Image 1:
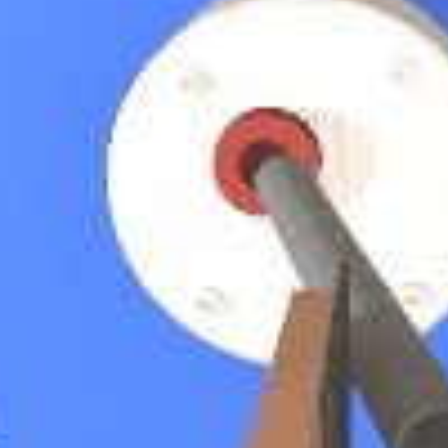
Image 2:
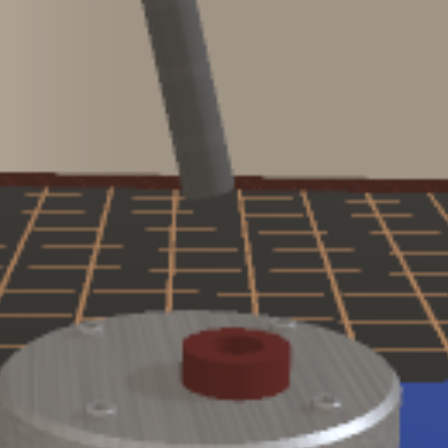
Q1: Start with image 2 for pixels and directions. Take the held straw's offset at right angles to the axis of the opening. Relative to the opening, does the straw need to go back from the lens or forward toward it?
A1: Back from the lens, 5.6 mm.
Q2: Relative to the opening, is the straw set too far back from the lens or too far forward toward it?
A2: Too far forward toward the lens, 5.6 mm.
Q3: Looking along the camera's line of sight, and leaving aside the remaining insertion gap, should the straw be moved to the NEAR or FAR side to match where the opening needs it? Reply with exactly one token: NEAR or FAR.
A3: FAR
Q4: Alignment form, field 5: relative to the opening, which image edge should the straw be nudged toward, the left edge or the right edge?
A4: Right edge
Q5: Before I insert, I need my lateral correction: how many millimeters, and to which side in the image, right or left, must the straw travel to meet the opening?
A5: 5.2 mm, right
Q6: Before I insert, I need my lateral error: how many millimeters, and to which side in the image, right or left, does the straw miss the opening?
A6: 5.2 mm, left
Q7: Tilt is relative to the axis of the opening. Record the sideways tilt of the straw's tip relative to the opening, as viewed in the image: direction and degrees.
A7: Right, 13°
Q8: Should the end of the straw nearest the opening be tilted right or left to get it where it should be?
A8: left
